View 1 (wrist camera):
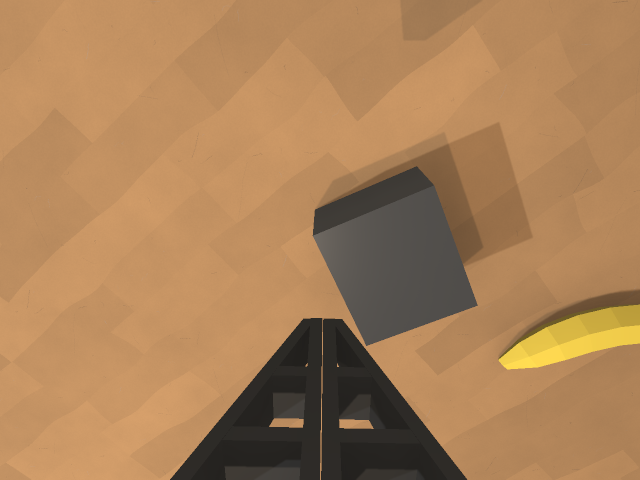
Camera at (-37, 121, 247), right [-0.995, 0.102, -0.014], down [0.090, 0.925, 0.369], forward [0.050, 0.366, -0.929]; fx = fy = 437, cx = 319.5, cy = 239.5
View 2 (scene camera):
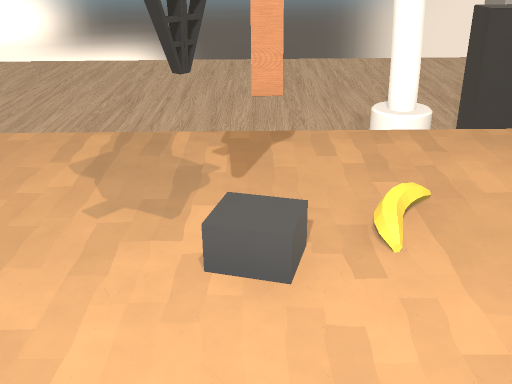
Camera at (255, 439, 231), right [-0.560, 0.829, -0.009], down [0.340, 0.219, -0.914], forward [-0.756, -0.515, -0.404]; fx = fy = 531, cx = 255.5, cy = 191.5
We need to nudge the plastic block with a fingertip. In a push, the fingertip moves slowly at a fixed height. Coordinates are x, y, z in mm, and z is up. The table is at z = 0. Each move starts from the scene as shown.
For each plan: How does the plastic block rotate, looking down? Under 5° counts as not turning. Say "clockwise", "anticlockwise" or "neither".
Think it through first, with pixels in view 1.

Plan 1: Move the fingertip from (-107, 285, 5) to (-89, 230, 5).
Center of mass: (391, 255)
Path: (460, 327) to (430, 251)
Looking along the push, its line passes 21 mm right of the center of mass.
Pushing on the right turns it counterclockwise.
Answer: anticlockwise

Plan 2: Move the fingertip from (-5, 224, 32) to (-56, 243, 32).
Center of mass: (391, 255)
Path: (287, 275) to (382, 298)
Looking along the push, its line passes 23 mm right of the center of mass.
Pushing on the right turns it counterclockwise.
Answer: anticlockwise

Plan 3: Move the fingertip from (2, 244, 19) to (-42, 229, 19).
Center of mass: (391, 255)
Path: (282, 296) to (354, 268)
The line of the push goes through the center of mass.
That leaves almost no lever to turn it.
Answer: neither
